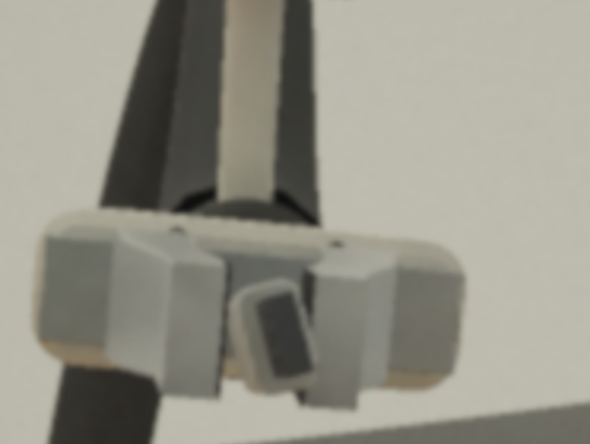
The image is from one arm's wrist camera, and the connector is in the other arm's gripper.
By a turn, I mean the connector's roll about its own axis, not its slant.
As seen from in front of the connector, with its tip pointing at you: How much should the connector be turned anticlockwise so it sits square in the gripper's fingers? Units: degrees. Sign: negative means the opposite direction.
-19
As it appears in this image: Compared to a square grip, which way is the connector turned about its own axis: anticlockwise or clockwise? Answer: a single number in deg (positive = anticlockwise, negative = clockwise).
19
